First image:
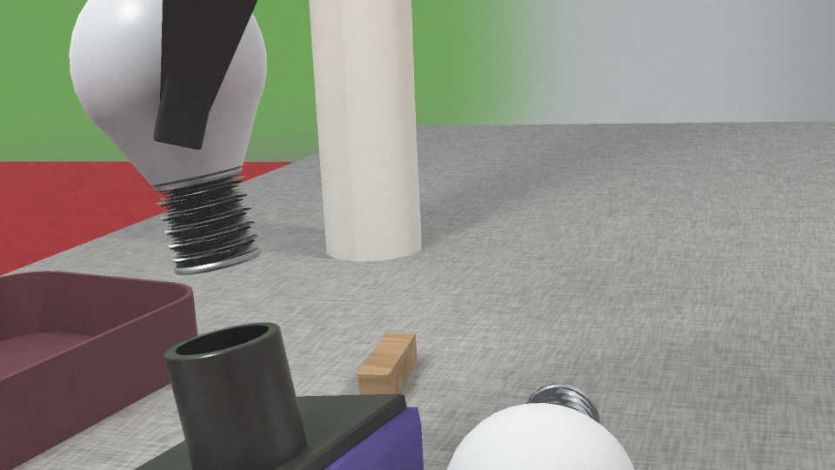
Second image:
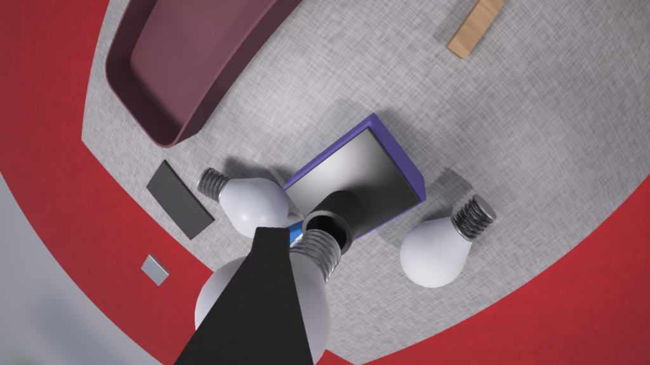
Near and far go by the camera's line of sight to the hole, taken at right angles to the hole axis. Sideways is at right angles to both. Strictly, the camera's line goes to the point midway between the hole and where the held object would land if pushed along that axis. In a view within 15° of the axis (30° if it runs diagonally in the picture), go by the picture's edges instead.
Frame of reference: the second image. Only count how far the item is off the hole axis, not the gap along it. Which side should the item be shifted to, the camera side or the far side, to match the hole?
The far side, 4.8 mm.
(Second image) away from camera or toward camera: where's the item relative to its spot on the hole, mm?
toward camera, 4.8 mm
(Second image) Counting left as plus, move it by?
2.2 mm
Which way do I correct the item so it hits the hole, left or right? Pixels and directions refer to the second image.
left
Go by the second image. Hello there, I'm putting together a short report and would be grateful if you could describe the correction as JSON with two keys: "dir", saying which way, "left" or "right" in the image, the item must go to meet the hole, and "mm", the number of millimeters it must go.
{"dir": "left", "mm": 2.2}
